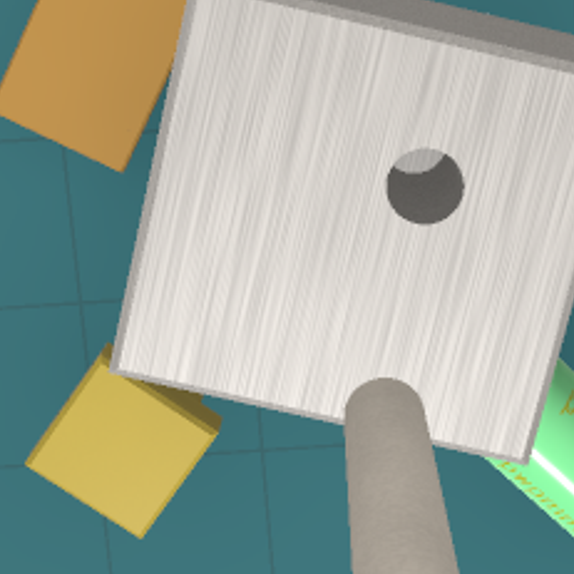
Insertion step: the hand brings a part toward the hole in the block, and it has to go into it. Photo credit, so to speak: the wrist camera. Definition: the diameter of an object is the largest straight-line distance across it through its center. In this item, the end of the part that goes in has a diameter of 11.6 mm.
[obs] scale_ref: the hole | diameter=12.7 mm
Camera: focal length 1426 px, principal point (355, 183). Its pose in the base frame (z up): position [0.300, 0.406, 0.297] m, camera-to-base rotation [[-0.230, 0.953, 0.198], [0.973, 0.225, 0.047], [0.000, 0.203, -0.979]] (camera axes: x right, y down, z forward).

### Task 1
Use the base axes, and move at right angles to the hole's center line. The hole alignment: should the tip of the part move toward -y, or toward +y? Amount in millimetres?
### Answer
1 mm +y

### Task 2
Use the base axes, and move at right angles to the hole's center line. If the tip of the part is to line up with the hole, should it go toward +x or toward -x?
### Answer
-x

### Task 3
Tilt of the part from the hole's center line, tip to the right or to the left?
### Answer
left

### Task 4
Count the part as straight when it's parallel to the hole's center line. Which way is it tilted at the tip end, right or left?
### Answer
left

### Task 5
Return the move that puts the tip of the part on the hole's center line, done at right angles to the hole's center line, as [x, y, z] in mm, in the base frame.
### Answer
[-27.0, 1.1, 0.0]

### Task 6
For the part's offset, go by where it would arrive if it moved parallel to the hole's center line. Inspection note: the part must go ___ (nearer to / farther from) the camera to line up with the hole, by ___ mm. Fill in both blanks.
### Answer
Nearer to, 25 mm

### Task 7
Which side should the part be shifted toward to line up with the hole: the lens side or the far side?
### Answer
the lens side

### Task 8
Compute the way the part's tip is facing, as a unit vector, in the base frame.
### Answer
[0.01, -0.03, -1.00]

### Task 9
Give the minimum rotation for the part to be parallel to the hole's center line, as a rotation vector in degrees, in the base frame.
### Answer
[2, 0, 0]
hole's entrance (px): (425, 186)
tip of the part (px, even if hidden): (384, 413)
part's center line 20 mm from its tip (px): (391, 469)
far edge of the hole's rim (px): (429, 224)
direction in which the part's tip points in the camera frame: [-0.03, -0.20, 0.98]
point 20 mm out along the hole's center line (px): (431, 214)

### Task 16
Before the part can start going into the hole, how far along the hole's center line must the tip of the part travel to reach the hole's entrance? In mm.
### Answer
Unclear when looking along the axis: probably 22 to 46 mm. A look from the side would settle it.
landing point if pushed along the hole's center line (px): (380, 340)
